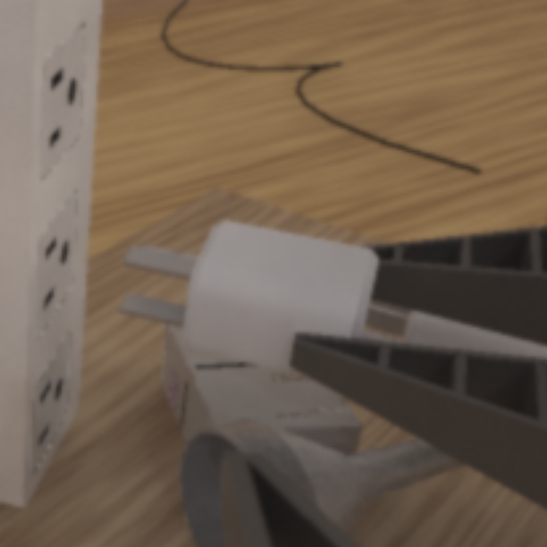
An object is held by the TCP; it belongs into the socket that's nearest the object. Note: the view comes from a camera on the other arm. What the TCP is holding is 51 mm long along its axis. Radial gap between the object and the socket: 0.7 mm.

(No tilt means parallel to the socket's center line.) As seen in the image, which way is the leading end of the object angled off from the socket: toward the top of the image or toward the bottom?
top
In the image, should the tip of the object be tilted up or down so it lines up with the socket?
down
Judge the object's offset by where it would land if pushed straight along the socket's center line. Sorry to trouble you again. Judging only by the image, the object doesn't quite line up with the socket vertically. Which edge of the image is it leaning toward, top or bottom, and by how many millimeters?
Top, 2 mm
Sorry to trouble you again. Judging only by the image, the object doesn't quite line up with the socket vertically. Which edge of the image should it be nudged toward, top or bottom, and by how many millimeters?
Bottom, 2 mm
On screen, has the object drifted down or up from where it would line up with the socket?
Up
